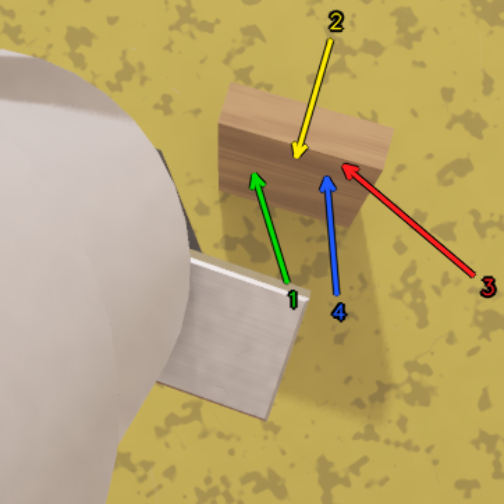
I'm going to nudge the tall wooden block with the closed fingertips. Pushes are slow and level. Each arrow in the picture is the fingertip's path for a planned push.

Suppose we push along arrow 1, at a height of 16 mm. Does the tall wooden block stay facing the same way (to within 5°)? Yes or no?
No
